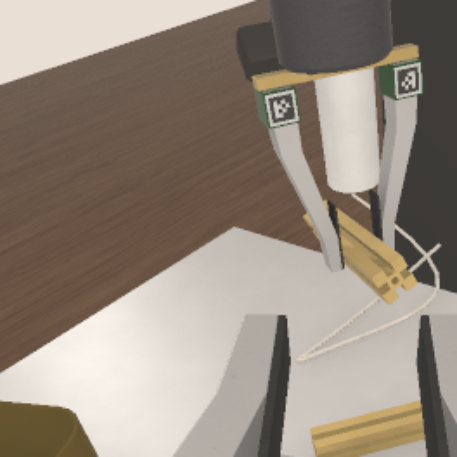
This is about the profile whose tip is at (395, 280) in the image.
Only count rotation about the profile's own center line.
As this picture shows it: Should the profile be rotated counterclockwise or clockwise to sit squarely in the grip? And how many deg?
22 deg clockwise
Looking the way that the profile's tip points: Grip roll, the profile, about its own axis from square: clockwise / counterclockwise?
Clockwise
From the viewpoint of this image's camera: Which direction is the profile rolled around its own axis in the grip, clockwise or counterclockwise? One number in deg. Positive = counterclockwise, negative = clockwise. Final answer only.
22
